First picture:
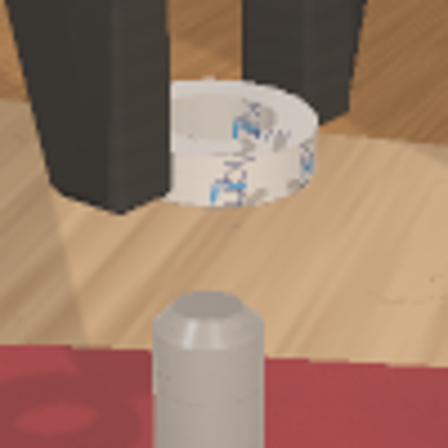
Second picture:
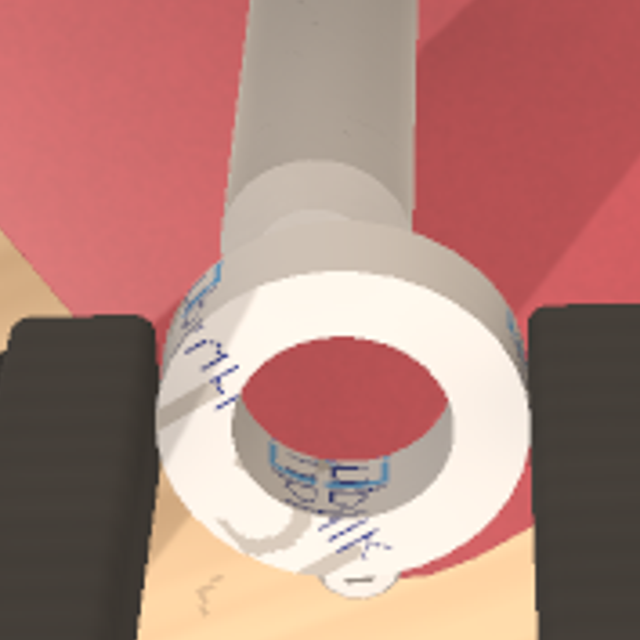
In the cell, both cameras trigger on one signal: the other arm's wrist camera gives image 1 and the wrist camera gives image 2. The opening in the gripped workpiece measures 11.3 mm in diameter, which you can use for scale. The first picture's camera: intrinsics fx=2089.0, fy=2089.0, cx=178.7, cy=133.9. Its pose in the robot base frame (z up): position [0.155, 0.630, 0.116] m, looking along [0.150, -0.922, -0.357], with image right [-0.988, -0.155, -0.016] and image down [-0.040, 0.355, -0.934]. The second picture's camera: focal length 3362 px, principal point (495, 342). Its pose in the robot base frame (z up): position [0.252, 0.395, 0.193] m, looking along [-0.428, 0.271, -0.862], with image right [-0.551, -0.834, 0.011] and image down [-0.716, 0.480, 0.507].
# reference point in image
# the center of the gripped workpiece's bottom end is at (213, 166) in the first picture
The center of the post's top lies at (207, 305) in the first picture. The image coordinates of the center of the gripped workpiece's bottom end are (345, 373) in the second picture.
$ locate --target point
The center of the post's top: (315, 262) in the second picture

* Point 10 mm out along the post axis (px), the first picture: (206, 208)
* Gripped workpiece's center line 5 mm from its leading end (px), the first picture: (215, 117)
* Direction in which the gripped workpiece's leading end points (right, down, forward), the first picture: [-0.02, 0.92, 0.39]
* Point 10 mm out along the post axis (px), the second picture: (308, 354)
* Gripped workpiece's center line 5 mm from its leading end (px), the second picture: (343, 428)
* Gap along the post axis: 13 mm
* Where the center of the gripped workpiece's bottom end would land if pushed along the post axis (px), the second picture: (352, 248)
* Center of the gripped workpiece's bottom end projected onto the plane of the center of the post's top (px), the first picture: (215, 296)
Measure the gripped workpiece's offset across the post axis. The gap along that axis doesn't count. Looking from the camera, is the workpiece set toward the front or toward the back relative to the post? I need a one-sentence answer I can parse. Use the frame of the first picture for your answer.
It is set toward the back.
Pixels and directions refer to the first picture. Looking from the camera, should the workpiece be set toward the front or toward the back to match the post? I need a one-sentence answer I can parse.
It should be set toward the front.
